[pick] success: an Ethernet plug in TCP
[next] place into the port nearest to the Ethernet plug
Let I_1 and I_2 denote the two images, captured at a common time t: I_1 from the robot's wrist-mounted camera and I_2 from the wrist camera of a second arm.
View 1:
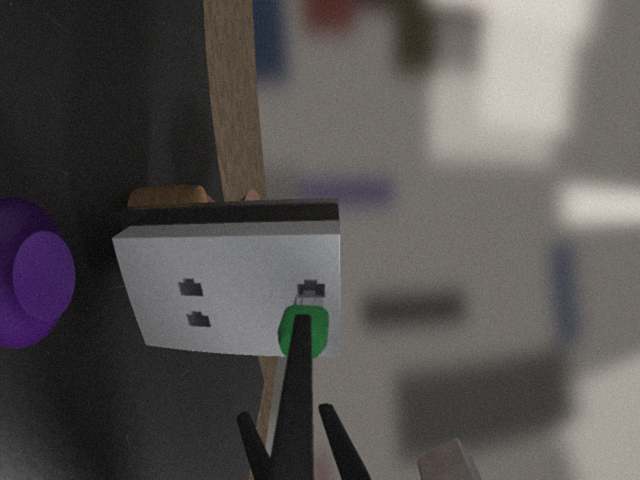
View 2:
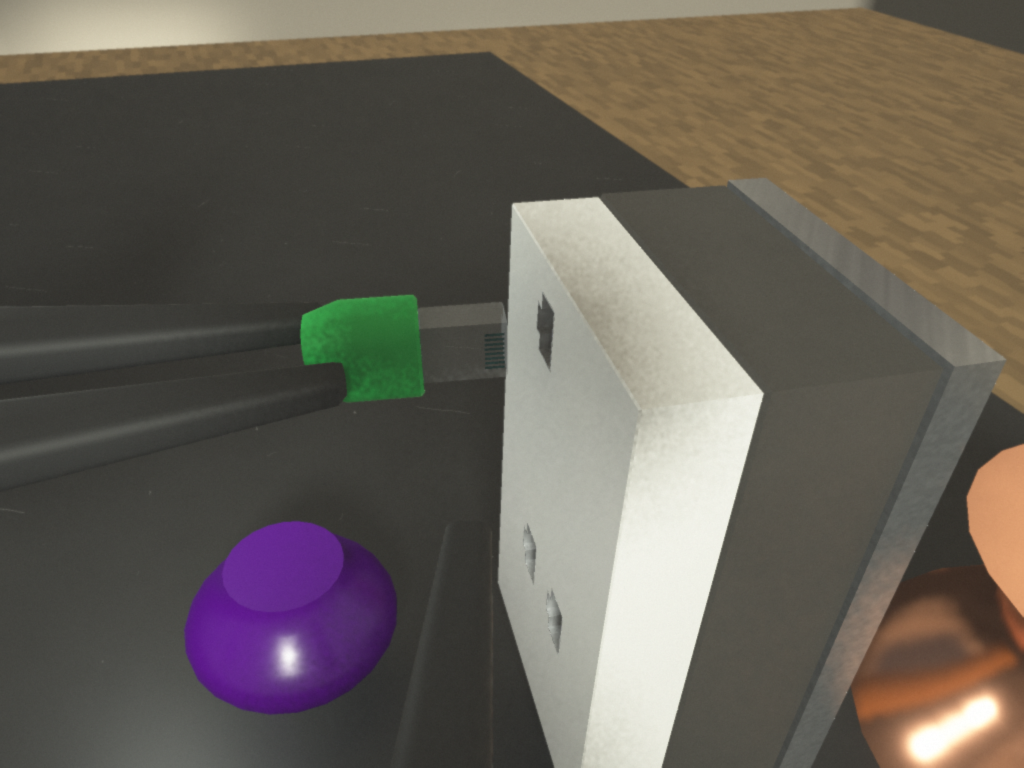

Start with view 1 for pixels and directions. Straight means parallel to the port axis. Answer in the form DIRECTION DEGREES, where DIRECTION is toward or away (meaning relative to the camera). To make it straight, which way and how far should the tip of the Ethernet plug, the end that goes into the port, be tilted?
toward 6

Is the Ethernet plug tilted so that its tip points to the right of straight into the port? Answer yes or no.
yes

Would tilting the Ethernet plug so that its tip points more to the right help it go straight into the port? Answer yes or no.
no

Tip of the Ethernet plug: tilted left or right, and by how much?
Right by 3°

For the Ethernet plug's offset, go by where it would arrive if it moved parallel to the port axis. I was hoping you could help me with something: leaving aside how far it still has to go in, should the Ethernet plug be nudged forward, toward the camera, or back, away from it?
forward
